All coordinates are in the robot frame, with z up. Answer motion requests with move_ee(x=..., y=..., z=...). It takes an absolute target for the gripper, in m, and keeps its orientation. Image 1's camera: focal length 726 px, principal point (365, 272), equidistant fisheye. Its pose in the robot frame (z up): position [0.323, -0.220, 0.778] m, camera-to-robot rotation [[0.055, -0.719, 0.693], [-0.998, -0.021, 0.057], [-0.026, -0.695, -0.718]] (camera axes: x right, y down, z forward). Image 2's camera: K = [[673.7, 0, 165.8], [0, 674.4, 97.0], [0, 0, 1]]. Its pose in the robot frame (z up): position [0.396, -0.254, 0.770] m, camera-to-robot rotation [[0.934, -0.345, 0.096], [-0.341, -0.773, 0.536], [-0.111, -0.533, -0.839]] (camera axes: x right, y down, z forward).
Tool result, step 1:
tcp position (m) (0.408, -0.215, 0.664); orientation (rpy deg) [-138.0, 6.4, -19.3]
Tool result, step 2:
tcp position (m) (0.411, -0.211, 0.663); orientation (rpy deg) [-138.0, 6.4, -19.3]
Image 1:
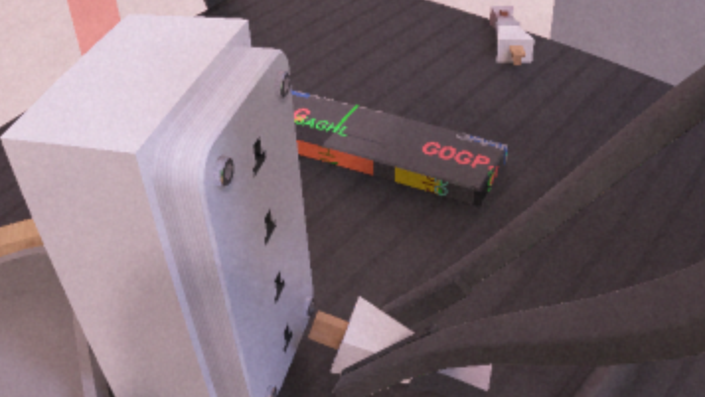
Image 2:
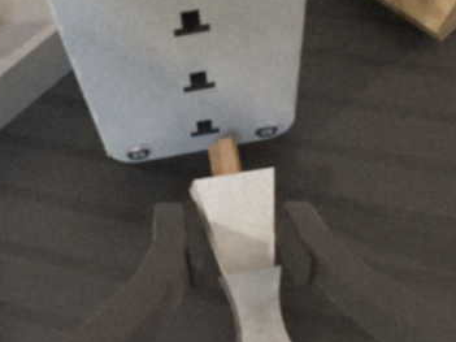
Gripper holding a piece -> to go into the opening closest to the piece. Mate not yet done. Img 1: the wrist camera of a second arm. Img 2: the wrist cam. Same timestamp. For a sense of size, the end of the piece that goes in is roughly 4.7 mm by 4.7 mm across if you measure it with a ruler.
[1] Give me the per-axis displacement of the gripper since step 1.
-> (0.003, 0.004, -0.001)

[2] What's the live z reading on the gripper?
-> 0.663 m

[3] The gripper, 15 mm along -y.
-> move_ee(x=0.411, y=-0.226, z=0.663)
